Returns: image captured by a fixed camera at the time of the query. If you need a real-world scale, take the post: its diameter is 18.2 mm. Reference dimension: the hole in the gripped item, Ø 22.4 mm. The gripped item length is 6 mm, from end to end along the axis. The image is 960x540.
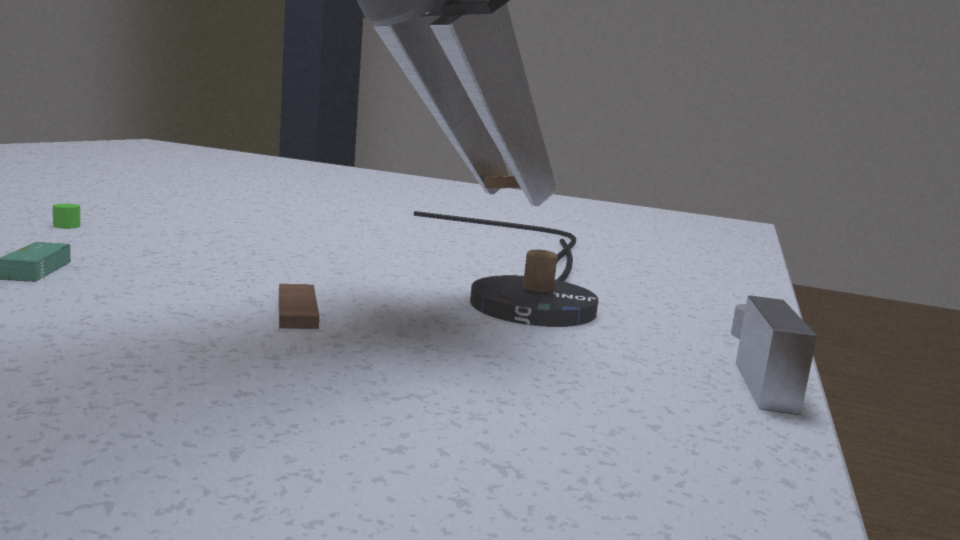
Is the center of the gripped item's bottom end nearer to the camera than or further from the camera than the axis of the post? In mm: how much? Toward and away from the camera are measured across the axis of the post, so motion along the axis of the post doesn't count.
Unclear from this view: probably between 2.0 mm nearer and 11.0 mm further. I'd look again from closer, or from another side.
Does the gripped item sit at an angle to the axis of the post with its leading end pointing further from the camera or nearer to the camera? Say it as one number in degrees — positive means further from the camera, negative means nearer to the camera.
-4.8
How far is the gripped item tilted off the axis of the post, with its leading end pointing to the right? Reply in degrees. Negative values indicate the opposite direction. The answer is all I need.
7.7
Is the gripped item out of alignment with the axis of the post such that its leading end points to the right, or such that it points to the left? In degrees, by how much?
right, 7.7 deg
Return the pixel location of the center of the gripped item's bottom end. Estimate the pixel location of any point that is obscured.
[517, 187]
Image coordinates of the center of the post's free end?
[542, 252]
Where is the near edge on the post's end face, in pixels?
[542, 255]
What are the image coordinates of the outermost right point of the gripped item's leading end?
[550, 186]
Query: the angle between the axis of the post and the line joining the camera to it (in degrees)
78.8 deg
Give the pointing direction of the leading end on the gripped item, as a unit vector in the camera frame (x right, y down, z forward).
[0.03, 0.99, 0.13]
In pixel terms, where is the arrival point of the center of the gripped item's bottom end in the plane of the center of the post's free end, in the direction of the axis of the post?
[511, 247]
